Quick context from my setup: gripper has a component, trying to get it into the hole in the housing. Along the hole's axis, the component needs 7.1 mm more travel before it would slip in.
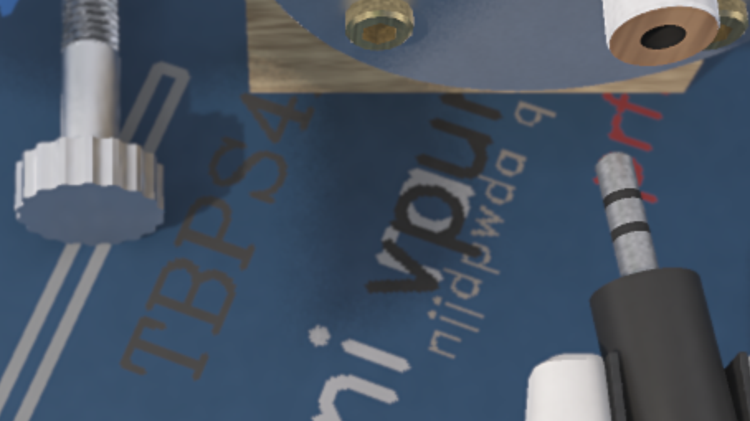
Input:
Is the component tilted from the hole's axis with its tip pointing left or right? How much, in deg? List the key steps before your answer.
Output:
Tip at [612, 158]
20 mm back along its center line: [658, 351]
If it were straight, that would be at [631, 355]
The difference has a component of 27.4 px right
At about 11.49 px/mm, that's 27.4 / 11.49 = 2.4 mm
Its tail end leans asin(2.4 / 20) = 7° that way, so its tip points left
So: left, 7°
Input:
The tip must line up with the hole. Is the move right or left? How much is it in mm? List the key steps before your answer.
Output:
Tip at [612, 158], hole at [663, 37]
Gap along the axis ≈ 7.1 mm
Pushed straight in, it lands at [606, 93]
Its miss has a component of 62.3 px left
Scale that way ≈ 11.14 px/mm
Offset = 62.3 / 11.14 = 5.6 mm
So: right, 5.6 mm
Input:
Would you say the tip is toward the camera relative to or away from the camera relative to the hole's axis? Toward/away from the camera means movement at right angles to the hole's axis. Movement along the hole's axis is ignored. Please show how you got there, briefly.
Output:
Tip at [612, 158], hole at [663, 37]
Gap along the axis ≈ 7.1 mm
Pushed straight in, it lands at [606, 93]
Its miss has a component of 46.5 px away from the camera
Scale that way ≈ 5.49 px/mm
Offset = 46.5 / 5.49 = 8.5 mm
So: away
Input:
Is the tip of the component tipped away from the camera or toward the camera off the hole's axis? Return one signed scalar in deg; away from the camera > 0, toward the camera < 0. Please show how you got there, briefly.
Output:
Tip at [612, 158]
20 mm back along its center line: [658, 351]
If it were straight, that would be at [631, 355]
The difference has a component of 0.2 px toward the camera
At about 3.3 px/mm, that's 0.2 / 3.3 = 0.1 mm
Its tail end leans asin(0.1 / 20) = 0° that way
So: 0
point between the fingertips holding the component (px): [667, 365]
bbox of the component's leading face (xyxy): [599, 152, 625, 165]
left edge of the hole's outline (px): [639, 41]
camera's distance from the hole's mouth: 11.6 cm
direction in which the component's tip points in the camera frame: [-0.11, -0.93, 0.35]
